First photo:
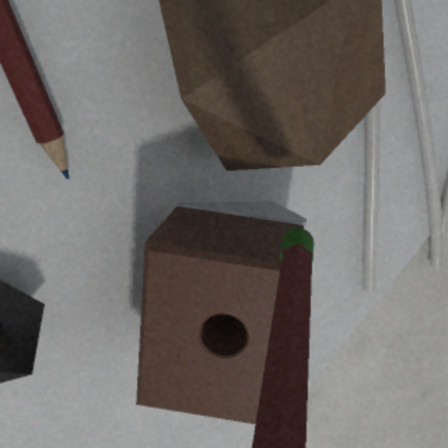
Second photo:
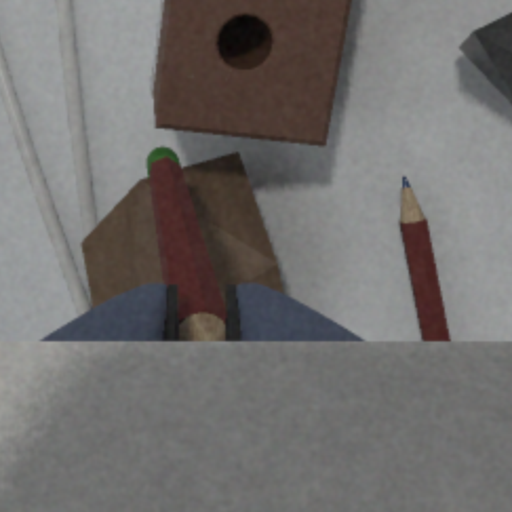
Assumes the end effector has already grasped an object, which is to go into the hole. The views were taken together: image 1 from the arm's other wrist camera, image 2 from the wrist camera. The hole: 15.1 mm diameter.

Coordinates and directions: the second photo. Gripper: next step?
Swing the object's back end 4° toward the bottom of the picture, pivoting on its leading end. Move the object 22.9 mm right and 32.9 mm toward the top of the picture. Then slide it straight in.
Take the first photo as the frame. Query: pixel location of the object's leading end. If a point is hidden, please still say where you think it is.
[298, 241]
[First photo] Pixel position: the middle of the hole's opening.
[223, 336]
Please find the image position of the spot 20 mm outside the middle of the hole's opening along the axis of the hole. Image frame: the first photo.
[213, 369]
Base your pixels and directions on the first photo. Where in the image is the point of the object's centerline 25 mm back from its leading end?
[294, 279]
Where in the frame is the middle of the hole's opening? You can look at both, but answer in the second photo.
[245, 43]
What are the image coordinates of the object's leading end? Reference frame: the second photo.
[162, 161]
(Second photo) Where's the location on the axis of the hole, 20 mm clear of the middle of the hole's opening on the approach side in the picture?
[255, 55]
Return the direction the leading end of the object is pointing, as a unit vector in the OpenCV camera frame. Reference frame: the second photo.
[-0.10, -0.18, 0.98]
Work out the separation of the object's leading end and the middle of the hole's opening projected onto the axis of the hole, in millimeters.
1.3 mm
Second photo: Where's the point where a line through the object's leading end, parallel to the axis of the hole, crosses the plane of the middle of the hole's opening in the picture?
[162, 160]
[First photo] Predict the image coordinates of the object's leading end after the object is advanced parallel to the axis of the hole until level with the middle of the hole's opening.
[298, 240]
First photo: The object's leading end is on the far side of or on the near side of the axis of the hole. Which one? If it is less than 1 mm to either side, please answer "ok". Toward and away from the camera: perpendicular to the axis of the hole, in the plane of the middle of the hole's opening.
Near side
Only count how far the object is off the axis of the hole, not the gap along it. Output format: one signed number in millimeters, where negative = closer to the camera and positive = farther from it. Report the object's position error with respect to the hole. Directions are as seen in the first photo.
-36.4
